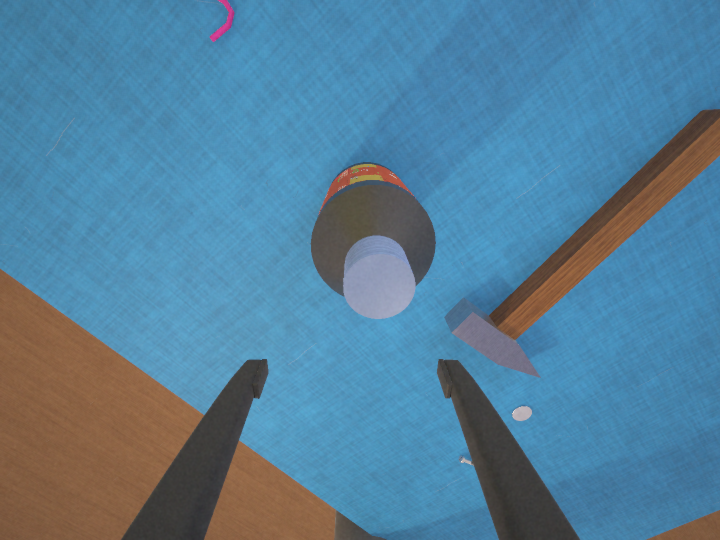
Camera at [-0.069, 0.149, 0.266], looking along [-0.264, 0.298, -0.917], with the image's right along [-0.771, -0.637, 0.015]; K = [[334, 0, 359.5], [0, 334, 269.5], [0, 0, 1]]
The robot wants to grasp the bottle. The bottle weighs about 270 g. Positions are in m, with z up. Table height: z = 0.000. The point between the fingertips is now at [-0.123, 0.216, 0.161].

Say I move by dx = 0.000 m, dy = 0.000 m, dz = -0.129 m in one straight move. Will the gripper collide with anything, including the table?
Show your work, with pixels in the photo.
Path of the gripper's tip: [353, 365] to [353, 251]
Height above the table: 0.161 m to 0.033 m
After 0.085 m, the body of the gripper hits the bottle at [375, 318].
Answer: Yes

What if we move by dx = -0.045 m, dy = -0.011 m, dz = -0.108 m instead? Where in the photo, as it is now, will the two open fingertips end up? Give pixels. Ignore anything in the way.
[366, 287] and [459, 287]

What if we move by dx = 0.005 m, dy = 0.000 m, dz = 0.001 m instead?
[255, 359] and [427, 359]

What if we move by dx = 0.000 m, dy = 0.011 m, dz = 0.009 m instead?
[246, 398] and [422, 398]

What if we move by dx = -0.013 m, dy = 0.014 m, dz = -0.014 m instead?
[282, 379] and [428, 379]
